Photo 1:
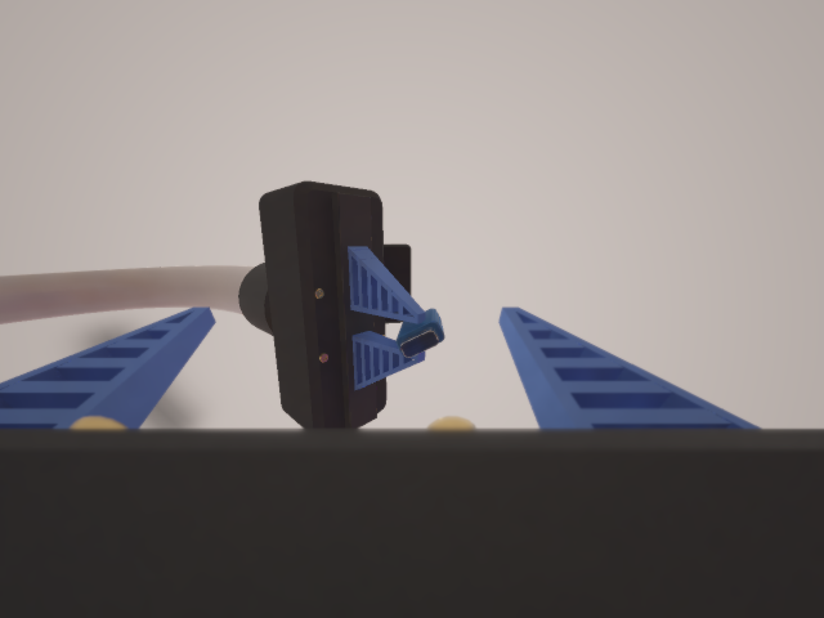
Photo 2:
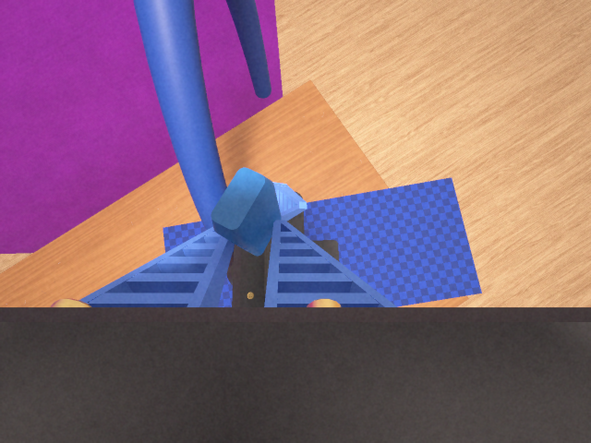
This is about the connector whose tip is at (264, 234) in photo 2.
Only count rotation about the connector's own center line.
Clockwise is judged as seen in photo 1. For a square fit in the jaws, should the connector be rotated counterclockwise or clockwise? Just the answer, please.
clockwise
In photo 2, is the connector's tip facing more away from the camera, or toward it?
away
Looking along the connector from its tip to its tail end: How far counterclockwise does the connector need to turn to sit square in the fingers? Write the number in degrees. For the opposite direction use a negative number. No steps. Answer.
-27
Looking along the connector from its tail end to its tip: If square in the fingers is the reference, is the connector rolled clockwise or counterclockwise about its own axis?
clockwise
